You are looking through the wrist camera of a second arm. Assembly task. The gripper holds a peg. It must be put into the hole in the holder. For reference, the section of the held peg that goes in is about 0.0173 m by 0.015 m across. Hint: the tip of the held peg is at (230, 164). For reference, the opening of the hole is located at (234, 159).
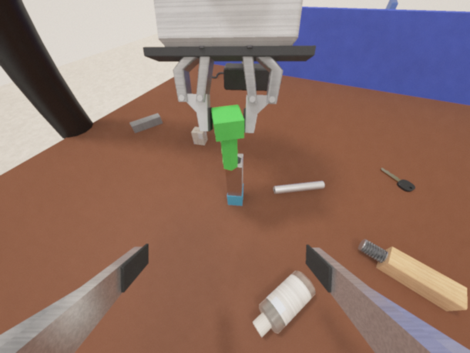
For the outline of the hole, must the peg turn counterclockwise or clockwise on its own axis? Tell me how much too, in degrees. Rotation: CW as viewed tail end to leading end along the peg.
clockwise, 16°

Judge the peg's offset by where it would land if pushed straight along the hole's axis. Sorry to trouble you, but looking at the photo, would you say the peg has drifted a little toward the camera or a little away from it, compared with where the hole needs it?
toward

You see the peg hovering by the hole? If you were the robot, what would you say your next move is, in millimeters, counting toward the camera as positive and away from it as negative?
-15 mm
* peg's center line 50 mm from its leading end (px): (227, 125)
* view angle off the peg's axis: 44°
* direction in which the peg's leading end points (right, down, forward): [0.03, 0.65, 0.76]
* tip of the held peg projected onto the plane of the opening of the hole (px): (230, 169)
